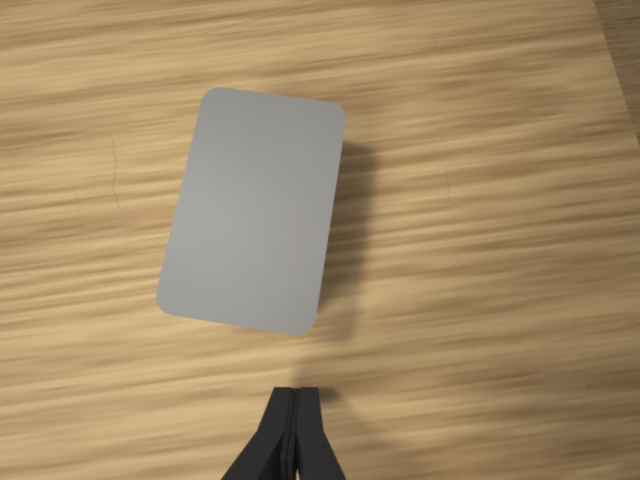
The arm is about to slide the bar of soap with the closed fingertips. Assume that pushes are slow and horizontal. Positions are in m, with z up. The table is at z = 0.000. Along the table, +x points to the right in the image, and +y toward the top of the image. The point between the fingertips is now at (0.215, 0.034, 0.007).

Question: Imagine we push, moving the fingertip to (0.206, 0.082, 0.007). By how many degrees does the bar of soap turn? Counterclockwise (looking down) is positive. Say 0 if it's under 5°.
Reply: 0

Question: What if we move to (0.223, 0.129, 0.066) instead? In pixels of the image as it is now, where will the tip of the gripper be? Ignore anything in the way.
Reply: (310, 43)
